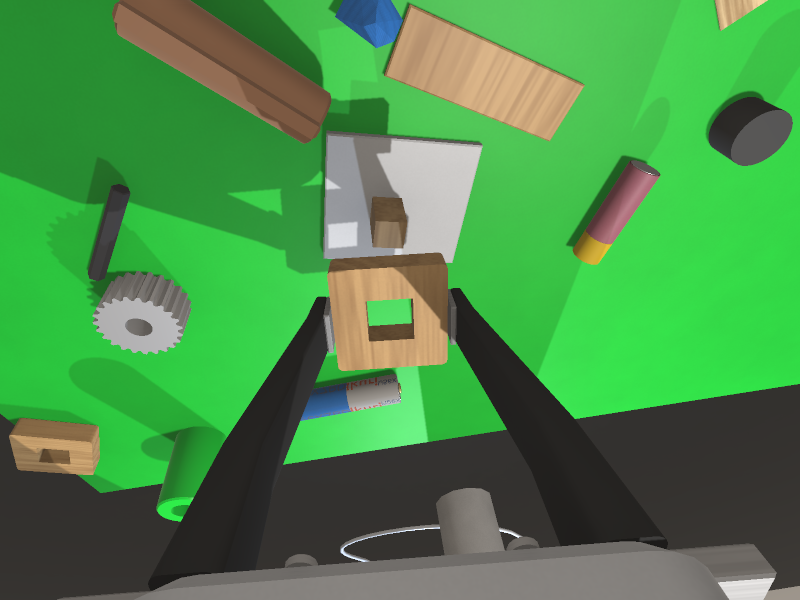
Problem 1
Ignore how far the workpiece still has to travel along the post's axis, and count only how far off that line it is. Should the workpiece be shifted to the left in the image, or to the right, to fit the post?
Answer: It should be shifted to the right.
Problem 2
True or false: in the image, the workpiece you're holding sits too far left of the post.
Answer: True
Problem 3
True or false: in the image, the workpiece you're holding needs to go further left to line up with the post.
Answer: False
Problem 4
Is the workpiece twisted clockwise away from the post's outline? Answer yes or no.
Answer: No
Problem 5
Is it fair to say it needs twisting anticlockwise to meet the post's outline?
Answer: No
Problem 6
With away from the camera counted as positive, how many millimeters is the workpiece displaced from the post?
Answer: 17.0 mm
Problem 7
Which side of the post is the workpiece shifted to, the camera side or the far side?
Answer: The far side, 17.0 mm.
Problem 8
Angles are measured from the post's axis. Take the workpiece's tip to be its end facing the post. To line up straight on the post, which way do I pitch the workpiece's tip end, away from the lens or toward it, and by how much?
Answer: Toward the lens, 16°
